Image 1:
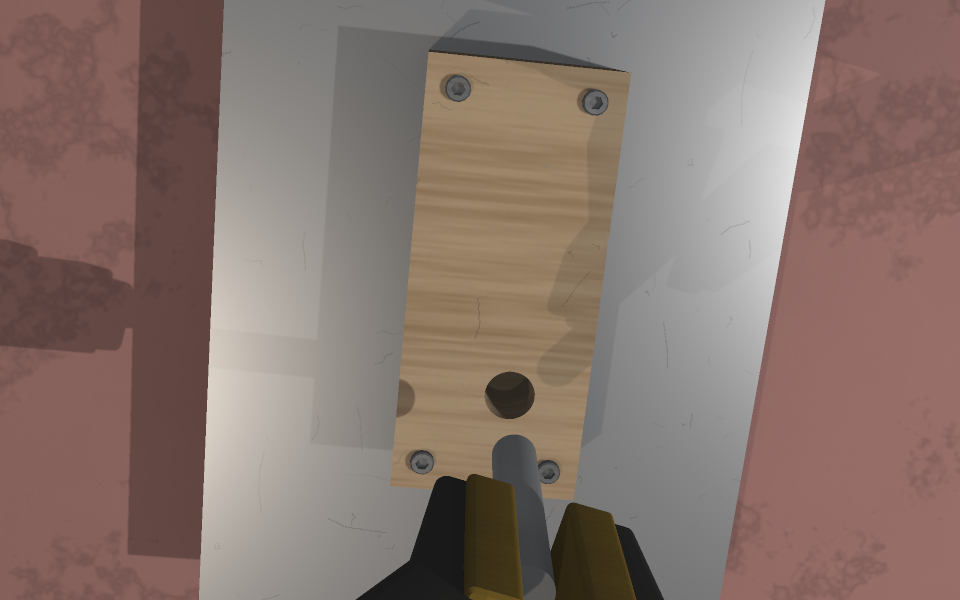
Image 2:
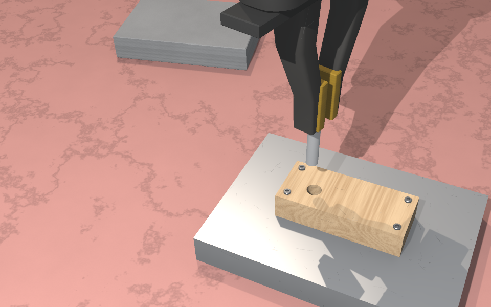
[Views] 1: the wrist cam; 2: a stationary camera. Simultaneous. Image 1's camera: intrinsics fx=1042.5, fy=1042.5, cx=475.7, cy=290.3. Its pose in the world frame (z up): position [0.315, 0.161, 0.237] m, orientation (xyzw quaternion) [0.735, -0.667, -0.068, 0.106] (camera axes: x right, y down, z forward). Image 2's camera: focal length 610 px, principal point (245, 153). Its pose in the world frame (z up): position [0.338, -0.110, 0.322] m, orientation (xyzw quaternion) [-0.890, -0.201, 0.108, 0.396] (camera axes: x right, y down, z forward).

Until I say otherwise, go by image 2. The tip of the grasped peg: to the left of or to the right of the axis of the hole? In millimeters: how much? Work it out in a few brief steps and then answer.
Leading end at (311, 162), hole at (314, 189)
Gap along the axis ≈ 21.2 mm
Pushed straight in, it lands at (310, 188)
Its miss has a component of 3.8 px to the left
Scale that way ≈ 1.65 px/mm
Offset = 3.8 / 1.65 = 2.3 mm
Answer: Left, 2.3 mm
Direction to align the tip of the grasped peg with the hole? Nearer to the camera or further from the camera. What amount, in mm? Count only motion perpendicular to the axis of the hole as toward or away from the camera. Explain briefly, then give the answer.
Image 2: leading end at (311, 162), hole at (314, 189)
Image 1: leading end at (514, 455), hole at (509, 395)
Let g be the gap along the axis, d the offset away from image 2's camera, and s the offset to the right in image 2
s ≈ -2.3 mm
In image 2 it looks 16.0 mm out along the axis: 0.71 g + 0.71 d = 16.0
In image 1 it looks -1.3 mm across the axis (right is positive): -1.0 d - 0.03 s = -1.3
Solving: g = 21.2 mm, d = 1.4 mm
Answer: Nearer, 1.4 mm
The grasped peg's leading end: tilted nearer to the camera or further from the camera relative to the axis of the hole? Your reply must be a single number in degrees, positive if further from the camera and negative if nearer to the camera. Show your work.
Leading end at (311, 162)
10 mm back along its center line: (312, 149)
If it were straight, that would be at (312, 149)
The difference has a component of 0.4 px further from the camera
At about 1.14 px/mm, that's 0.4 / 1.14 = 0.4 mm
Its tail end leans asin(0.4 / 10) = 2° that way, so its leading end points nearer to the camera
Answer: -2
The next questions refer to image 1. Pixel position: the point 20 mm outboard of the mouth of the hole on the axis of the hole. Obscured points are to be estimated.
(518, 437)
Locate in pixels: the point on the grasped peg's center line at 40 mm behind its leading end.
(525, 580)
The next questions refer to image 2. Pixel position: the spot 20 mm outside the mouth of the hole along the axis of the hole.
(315, 165)
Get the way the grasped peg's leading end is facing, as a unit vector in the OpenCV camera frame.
[0.01, 0.77, 0.64]
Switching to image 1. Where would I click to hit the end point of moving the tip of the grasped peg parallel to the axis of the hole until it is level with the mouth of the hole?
(505, 408)
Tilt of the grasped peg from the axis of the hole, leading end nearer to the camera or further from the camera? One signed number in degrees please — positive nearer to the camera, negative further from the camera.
-1
